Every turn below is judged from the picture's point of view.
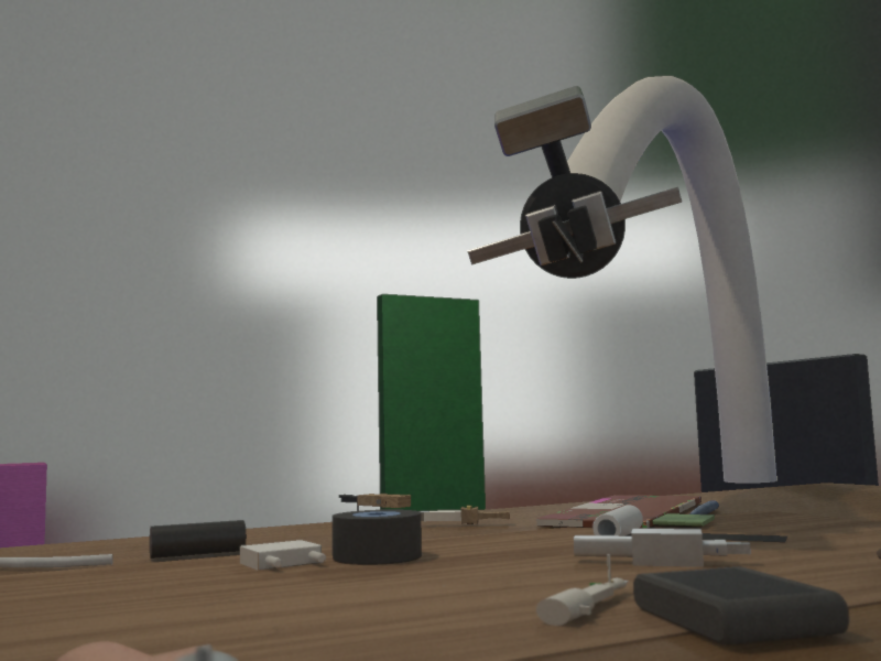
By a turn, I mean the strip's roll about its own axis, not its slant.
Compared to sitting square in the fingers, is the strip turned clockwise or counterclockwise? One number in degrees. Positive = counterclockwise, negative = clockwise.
19
